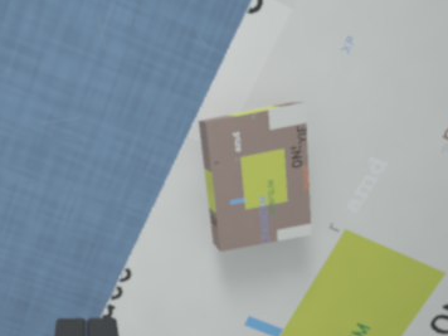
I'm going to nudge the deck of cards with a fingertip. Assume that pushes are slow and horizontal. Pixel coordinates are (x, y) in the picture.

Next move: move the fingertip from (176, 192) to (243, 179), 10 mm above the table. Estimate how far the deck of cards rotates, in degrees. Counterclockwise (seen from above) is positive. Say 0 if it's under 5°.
0
